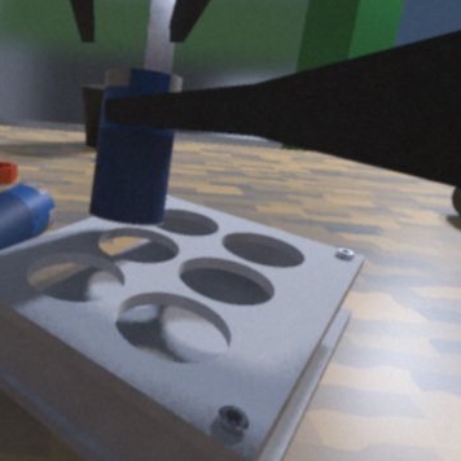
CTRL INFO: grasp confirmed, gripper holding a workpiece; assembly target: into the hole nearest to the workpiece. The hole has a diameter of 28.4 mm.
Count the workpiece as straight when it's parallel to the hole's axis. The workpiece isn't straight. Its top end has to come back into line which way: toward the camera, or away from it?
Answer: toward
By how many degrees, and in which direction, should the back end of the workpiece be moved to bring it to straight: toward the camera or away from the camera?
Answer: 11°, toward the camera
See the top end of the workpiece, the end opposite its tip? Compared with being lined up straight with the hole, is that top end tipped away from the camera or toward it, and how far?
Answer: Away from the camera, 11 degrees.
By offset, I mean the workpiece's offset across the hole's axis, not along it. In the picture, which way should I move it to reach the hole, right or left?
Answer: right
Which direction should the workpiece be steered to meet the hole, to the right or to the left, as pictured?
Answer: It should be steered to the right.
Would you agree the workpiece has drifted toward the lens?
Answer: No
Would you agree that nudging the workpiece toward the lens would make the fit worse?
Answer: No
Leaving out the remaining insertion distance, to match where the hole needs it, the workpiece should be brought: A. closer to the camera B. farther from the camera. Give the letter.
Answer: A
